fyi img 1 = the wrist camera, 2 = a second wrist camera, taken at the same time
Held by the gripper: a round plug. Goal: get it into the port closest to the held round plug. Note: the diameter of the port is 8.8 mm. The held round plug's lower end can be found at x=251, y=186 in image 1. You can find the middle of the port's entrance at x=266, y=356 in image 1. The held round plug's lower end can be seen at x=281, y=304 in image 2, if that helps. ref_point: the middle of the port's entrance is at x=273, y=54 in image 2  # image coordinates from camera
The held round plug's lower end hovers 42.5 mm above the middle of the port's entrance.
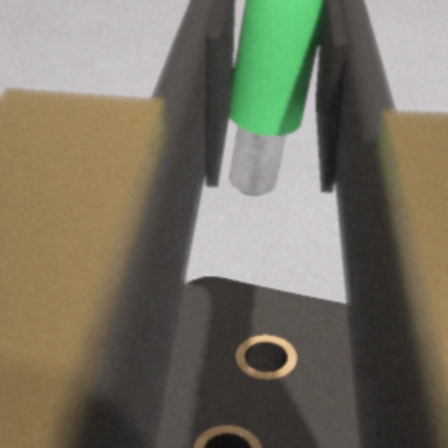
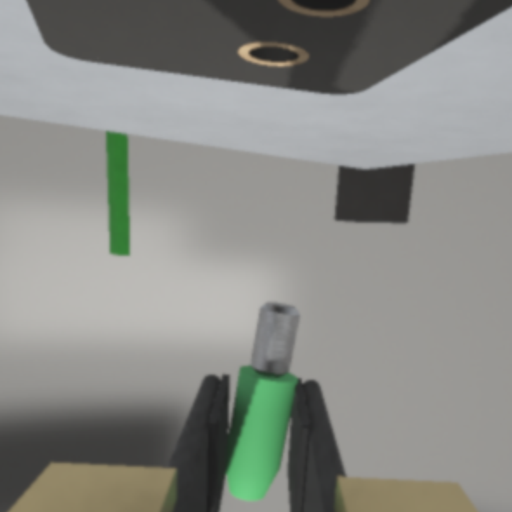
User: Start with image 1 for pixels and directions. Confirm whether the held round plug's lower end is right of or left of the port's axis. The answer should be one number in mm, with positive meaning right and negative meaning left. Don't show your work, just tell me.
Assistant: -3.8
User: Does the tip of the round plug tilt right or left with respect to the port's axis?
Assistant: Left
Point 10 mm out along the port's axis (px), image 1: x=267, y=323
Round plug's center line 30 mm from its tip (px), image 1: x=281, y=24
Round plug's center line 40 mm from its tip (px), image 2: x=247, y=488
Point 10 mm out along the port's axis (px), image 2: x=270, y=118
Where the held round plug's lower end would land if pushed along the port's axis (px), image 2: x=295, y=56
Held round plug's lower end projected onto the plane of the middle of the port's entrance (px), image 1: x=247, y=355
